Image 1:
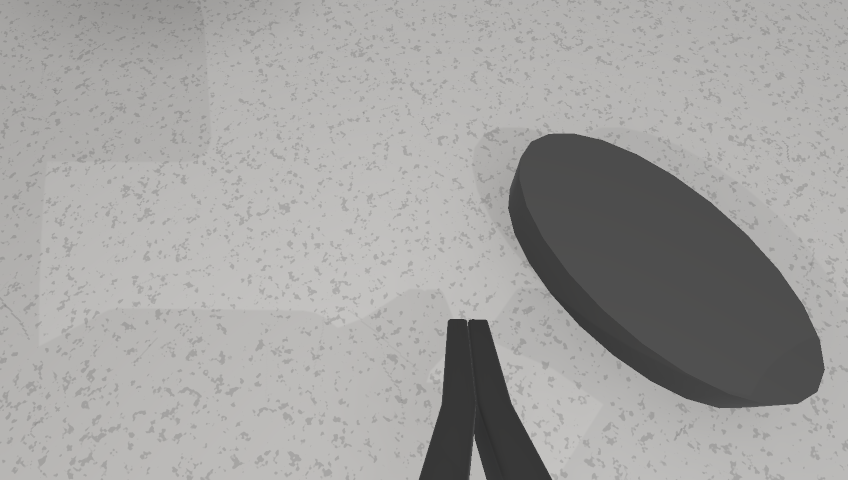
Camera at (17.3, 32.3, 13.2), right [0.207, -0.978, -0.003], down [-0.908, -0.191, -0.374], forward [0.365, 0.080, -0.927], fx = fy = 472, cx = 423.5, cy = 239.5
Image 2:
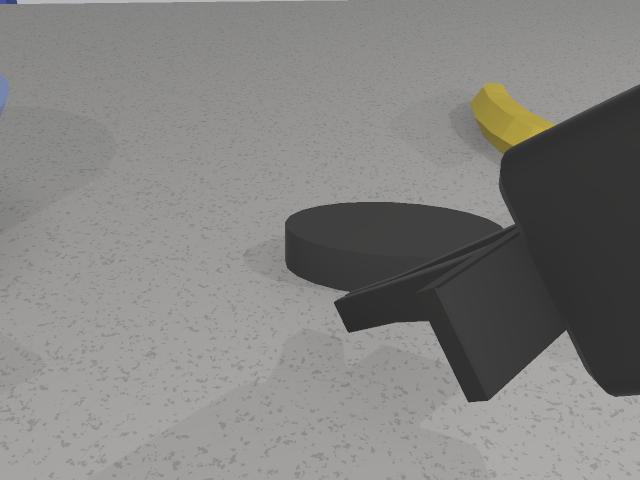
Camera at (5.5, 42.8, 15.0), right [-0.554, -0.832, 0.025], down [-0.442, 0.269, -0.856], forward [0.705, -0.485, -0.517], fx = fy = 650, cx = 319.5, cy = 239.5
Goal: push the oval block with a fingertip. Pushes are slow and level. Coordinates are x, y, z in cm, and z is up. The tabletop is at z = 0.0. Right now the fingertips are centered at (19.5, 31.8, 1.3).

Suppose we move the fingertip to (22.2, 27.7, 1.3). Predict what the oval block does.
It slides along with almost no turn.

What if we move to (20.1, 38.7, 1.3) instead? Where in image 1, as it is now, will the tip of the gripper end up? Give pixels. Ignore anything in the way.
(211, 264)

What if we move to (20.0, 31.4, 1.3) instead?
(482, 325)

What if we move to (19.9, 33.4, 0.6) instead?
(407, 315)
